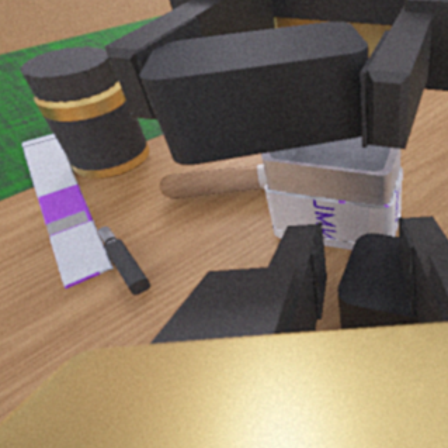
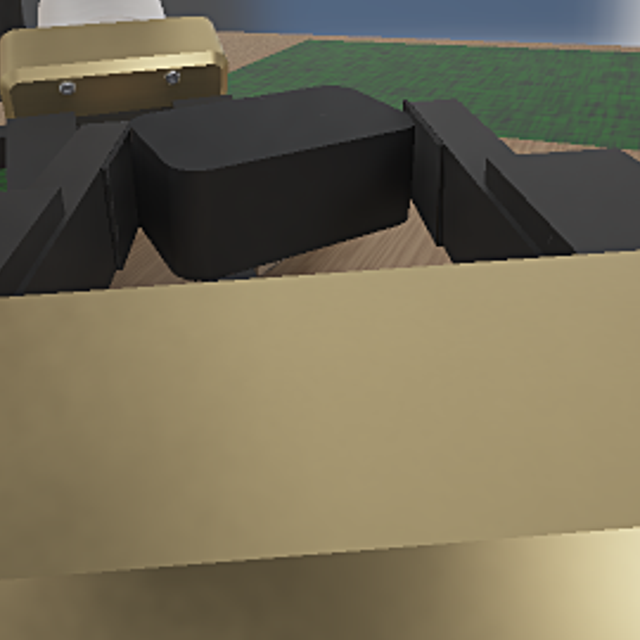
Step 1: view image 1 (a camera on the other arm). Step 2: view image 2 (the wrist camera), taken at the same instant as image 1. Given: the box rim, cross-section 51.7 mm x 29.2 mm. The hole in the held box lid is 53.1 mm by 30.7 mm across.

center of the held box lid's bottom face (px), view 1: (273, 125)
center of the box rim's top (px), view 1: (333, 147)
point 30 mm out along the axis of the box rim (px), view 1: (327, 73)
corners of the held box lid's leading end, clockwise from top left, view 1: (183, 117), (353, 92), (378, 135), (170, 169)
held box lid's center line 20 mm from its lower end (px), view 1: (259, 57)
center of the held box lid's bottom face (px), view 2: (274, 216)
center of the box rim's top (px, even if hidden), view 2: (251, 427)
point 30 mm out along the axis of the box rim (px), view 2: (239, 287)
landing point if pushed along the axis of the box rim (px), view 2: (281, 320)
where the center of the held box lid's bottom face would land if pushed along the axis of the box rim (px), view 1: (286, 196)

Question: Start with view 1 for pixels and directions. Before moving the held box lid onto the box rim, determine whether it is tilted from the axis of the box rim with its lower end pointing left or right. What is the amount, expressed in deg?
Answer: right, 2°

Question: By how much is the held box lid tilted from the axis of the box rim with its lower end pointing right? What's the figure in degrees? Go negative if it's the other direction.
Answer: 2

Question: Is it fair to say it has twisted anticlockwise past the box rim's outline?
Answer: Yes

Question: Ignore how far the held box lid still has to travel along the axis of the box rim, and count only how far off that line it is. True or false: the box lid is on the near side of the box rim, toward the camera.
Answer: True

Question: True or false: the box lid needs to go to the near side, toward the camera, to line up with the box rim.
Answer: False

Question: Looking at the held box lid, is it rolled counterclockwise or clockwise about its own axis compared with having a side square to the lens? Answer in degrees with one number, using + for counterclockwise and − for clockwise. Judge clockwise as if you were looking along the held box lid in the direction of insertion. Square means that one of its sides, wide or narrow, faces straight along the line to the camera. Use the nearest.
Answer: -1

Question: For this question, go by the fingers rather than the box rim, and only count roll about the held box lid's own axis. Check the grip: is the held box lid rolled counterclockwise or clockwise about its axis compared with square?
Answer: counterclockwise

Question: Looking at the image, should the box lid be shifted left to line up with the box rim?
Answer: No

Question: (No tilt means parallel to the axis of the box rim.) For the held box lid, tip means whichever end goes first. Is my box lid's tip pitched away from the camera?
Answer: No.
